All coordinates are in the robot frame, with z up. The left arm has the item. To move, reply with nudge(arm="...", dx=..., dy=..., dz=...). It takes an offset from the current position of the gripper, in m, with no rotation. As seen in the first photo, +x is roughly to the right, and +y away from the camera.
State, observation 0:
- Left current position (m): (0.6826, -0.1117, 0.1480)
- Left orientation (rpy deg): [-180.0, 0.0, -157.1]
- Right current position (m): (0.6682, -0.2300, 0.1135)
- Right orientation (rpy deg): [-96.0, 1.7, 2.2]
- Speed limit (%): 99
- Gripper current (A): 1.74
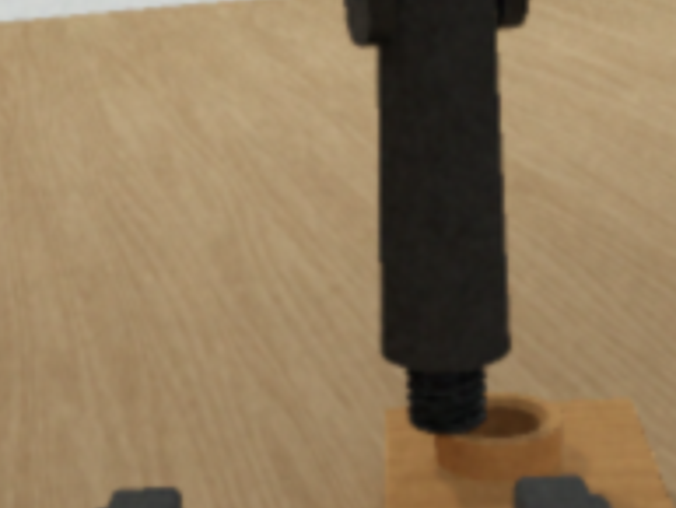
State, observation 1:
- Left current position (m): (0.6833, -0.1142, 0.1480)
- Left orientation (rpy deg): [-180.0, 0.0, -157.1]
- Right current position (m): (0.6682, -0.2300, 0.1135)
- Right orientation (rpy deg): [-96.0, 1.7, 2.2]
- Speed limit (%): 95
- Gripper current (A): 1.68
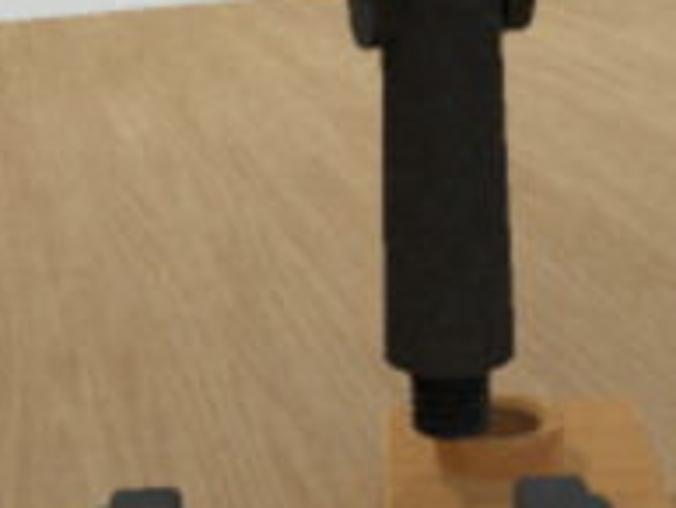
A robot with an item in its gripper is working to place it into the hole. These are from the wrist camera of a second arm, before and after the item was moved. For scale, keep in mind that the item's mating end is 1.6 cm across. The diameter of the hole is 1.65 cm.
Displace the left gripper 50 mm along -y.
nudge(arm="left", dx=0.0000, dy=-0.0500, dz=0.0000)

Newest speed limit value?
95%
